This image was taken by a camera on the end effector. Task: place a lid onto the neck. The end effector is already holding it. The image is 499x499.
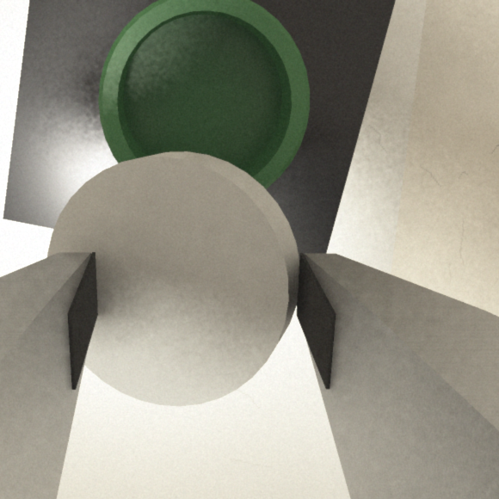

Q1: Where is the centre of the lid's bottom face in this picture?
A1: [183, 272]
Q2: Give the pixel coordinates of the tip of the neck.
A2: [204, 105]
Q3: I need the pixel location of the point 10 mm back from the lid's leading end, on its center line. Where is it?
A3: [169, 281]
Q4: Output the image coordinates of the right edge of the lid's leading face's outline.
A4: [300, 279]
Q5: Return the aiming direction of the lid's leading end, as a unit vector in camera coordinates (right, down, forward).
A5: [0.28, -0.29, 0.92]
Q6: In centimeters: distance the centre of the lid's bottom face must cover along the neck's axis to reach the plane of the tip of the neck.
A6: Can't tell exactly from nearly end-on: probably 0.00 to 1.90 cm. A look from the side would settle it.
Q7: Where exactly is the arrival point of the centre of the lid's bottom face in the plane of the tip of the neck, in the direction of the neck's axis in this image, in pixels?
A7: [183, 260]
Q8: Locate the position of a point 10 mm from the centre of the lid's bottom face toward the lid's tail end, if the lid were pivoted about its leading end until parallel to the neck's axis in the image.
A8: [183, 284]
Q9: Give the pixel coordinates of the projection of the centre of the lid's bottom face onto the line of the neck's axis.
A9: [206, 108]
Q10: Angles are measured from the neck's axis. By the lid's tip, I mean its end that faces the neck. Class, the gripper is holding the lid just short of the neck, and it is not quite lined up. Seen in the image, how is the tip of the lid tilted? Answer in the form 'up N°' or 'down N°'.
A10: down 2.8°
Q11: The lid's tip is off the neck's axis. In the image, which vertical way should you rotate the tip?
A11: Up
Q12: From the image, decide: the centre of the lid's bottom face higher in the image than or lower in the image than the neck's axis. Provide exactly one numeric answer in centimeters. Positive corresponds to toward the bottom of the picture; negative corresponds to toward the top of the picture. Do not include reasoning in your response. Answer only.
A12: 3.62
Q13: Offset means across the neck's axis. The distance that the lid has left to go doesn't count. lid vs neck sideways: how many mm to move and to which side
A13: 5.1 mm, right
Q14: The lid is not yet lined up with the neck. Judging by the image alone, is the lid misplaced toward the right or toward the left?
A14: Toward the left
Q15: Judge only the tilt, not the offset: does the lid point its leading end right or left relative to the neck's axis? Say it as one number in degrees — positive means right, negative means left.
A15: 17.6
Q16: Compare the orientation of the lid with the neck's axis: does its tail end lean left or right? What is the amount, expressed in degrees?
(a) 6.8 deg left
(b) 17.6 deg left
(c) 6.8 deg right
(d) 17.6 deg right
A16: b
